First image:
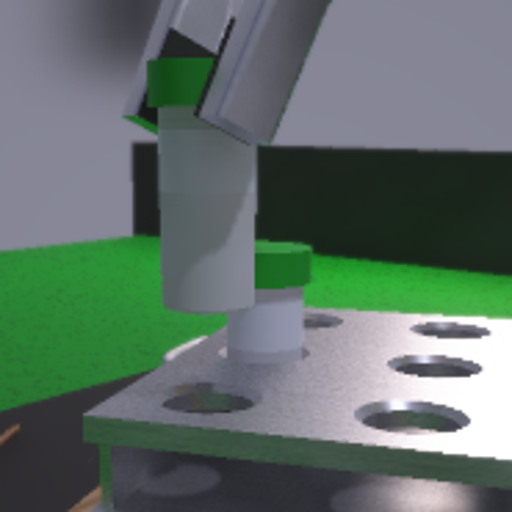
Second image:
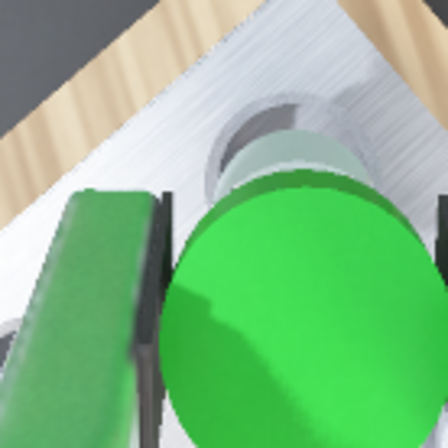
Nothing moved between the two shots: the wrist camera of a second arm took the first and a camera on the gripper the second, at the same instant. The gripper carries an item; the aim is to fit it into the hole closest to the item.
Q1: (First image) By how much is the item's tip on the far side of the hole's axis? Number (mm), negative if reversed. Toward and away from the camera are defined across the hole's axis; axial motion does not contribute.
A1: 0.0

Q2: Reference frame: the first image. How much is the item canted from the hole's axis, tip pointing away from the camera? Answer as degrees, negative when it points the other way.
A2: -0.4

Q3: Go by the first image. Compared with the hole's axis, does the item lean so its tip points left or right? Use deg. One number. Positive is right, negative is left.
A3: 0.2
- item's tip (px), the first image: [208, 306]
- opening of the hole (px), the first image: [208, 397]
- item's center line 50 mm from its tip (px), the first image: [206, 82]
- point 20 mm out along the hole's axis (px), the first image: [208, 315]
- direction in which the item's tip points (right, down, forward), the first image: [-0.01, 0.96, 0.26]
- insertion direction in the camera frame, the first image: [-0.01, 0.96, 0.27]
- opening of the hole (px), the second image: [293, 182]
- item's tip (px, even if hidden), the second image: [294, 213]
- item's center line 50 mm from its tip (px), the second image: [306, 327]
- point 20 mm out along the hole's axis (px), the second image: [294, 210]
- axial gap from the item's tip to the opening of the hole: 22.1 mm
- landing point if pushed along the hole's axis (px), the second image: [293, 183]
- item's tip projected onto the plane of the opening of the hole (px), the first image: [208, 397]
